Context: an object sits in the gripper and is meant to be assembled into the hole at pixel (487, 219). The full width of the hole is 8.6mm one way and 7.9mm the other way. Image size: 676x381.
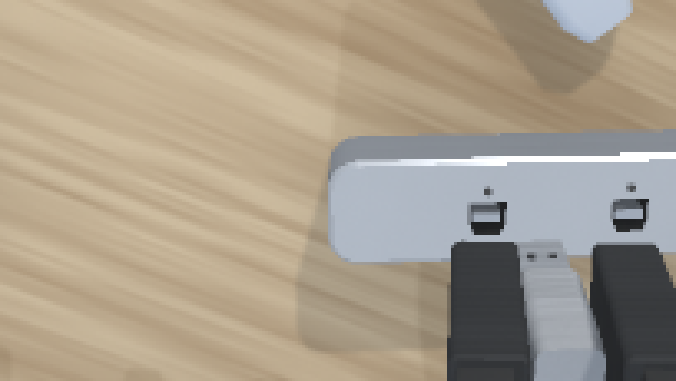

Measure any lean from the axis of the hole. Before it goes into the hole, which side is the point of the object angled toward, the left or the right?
It's angled toward the right.

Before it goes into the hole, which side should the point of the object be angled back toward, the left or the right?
It should be angled back toward the left.

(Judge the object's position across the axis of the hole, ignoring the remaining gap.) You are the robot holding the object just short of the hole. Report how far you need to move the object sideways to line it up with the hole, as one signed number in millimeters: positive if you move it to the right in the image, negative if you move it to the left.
-6 mm

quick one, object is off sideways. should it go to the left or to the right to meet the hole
to the left

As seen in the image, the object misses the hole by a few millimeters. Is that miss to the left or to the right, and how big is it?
To the right, 6 mm

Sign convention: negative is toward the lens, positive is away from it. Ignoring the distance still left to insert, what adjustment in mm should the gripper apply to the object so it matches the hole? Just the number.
17
